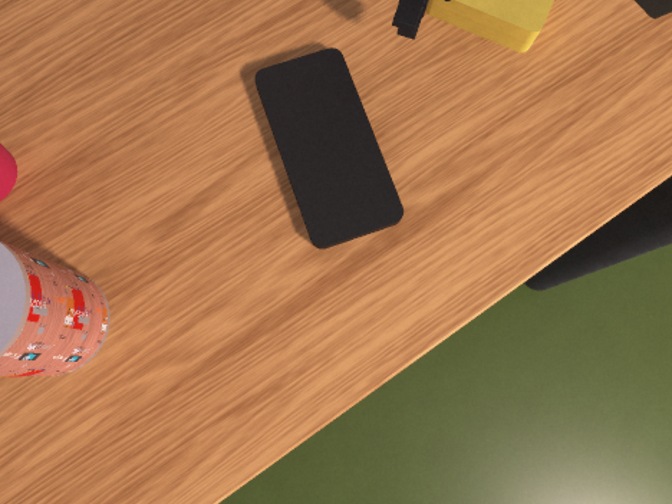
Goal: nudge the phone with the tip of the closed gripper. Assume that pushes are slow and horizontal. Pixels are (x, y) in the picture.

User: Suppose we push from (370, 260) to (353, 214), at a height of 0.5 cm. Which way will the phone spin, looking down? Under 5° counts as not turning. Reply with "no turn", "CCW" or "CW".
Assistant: no turn
